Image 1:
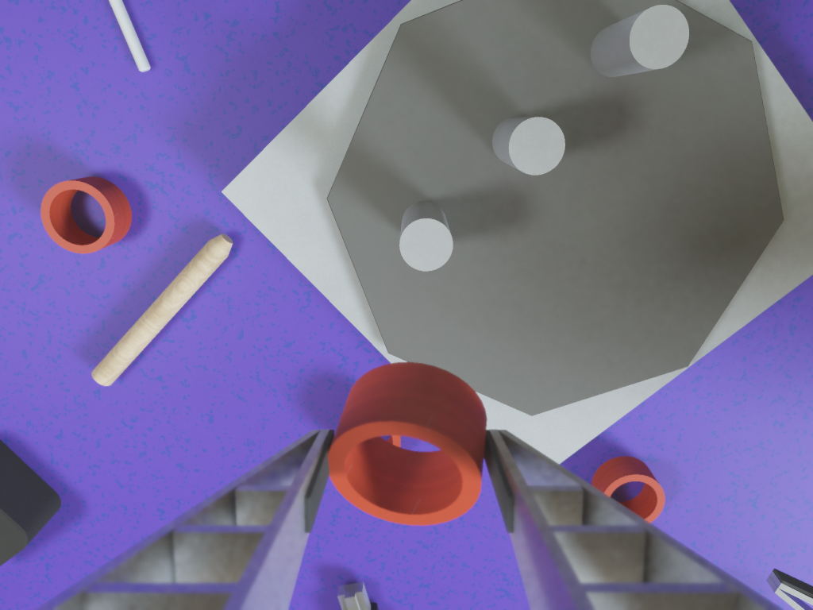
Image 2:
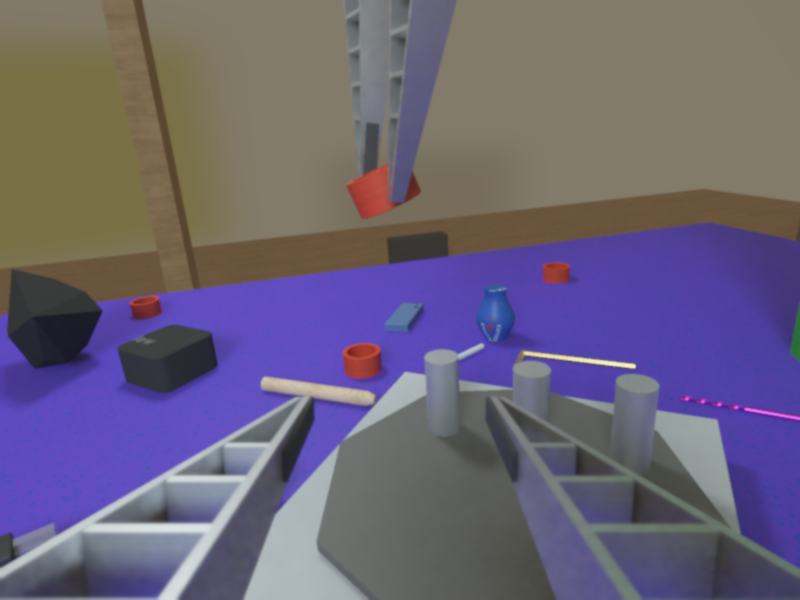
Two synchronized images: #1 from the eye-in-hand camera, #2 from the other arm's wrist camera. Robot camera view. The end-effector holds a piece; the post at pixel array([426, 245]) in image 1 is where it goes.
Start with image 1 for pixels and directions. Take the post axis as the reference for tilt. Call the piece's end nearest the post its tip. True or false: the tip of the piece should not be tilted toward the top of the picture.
True
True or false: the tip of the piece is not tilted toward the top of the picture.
False
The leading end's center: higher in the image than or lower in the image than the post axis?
lower
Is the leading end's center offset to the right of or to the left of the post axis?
left
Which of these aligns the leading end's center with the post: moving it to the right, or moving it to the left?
right
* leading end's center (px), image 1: (416, 414)
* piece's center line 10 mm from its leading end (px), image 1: (407, 455)
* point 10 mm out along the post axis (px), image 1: (427, 252)
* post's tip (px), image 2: (441, 356)
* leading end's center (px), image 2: (391, 205)
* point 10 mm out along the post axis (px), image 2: (440, 336)
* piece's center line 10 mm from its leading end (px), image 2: (381, 182)
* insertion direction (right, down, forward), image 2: [0.06, 0.94, 0.33]
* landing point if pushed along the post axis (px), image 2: (402, 363)
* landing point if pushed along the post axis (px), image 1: (415, 304)
